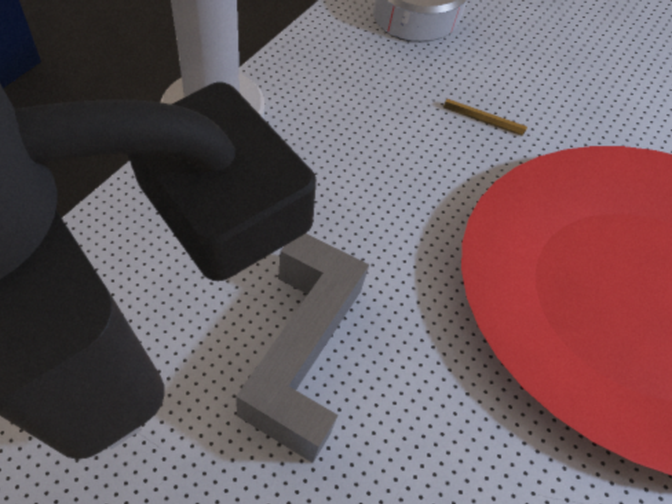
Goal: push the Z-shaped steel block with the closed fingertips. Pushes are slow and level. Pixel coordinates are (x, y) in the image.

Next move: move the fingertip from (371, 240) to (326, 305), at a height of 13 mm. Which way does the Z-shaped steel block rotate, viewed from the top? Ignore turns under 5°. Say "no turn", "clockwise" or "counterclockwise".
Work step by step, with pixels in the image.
In the image, it goes mostly down.
The center of mass is at (304, 338).
The push's line passes through the center of mass.
Pushing down, through the center of mass, slides it with almost no turn.
Answer: no turn
